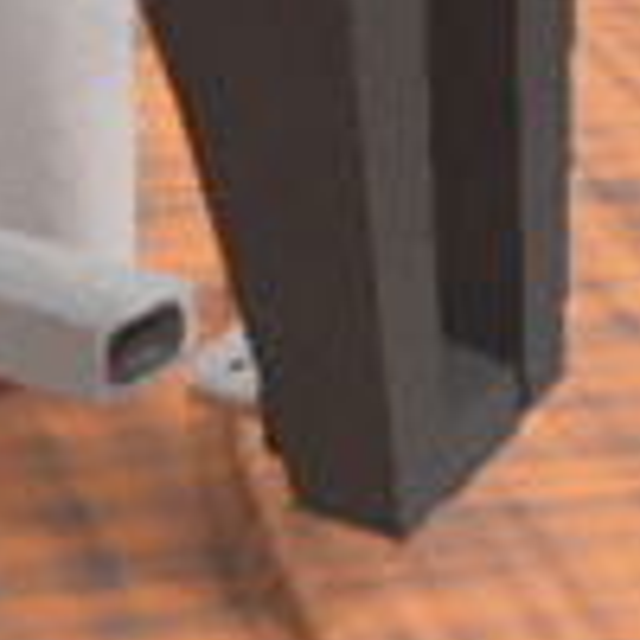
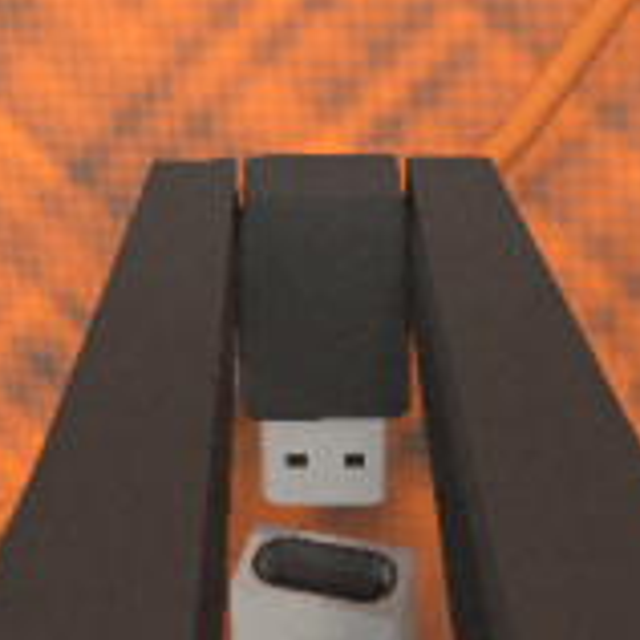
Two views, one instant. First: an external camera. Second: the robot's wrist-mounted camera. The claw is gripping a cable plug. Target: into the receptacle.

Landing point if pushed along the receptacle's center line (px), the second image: (325, 574)
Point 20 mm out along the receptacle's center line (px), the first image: (315, 392)
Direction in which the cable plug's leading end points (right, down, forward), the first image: [-0.79, -0.31, 0.52]
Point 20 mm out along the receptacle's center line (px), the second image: (322, 370)
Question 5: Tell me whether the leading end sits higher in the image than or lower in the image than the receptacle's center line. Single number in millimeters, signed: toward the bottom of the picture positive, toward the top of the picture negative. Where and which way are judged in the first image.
-0.4
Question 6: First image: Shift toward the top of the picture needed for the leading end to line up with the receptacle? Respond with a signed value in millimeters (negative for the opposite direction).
-0.4
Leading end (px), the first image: (217, 359)
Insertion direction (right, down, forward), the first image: [-0.79, -0.31, 0.52]
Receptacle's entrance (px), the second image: (324, 569)
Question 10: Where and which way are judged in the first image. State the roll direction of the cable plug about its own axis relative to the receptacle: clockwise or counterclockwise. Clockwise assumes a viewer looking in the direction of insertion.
Counterclockwise
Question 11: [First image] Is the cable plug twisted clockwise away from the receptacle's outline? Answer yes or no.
No
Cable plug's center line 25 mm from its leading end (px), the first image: (437, 422)
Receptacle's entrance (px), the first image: (145, 343)
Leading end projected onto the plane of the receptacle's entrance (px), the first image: (143, 338)
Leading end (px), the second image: (325, 488)
